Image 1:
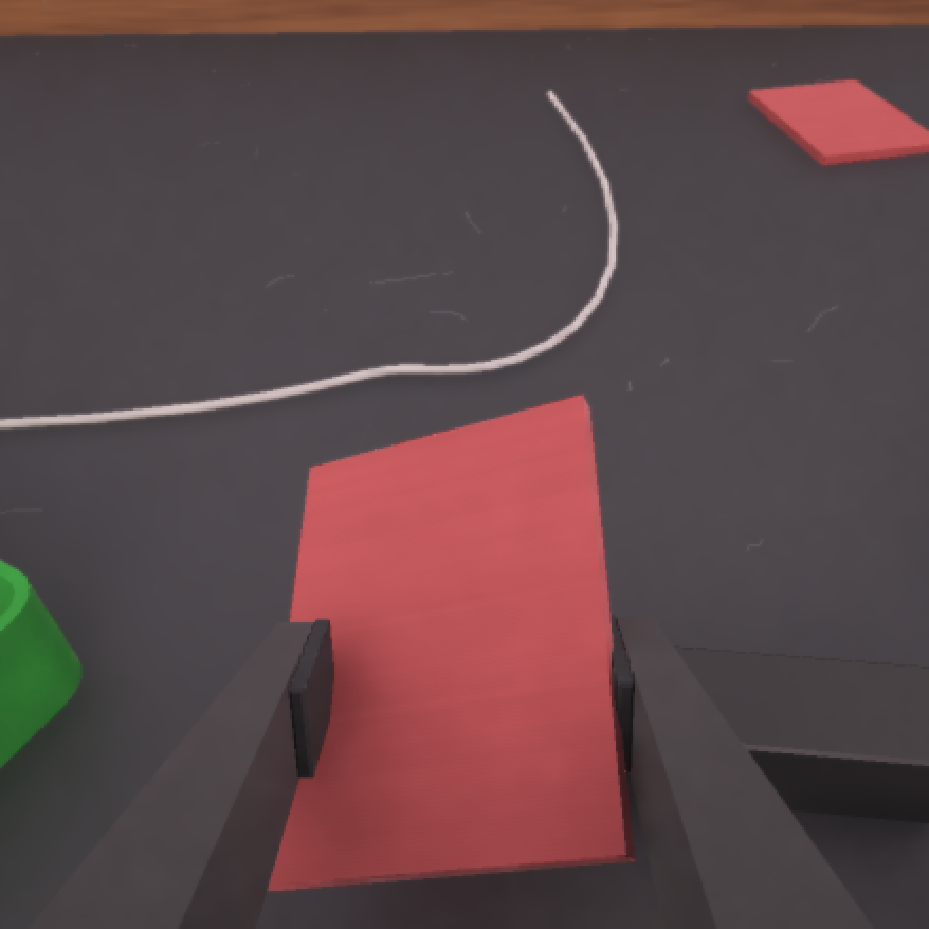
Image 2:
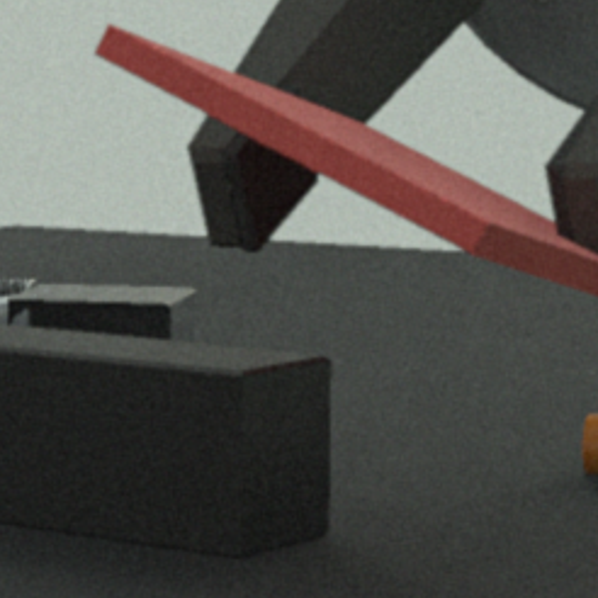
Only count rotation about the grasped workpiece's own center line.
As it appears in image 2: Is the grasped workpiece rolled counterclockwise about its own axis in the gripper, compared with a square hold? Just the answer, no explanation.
No
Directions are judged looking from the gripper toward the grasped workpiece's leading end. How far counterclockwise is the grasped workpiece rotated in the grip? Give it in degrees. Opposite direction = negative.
22
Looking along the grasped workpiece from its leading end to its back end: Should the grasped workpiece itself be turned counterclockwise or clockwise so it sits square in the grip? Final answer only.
Counterclockwise
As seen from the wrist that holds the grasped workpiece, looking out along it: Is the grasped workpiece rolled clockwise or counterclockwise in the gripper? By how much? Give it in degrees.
22° counterclockwise
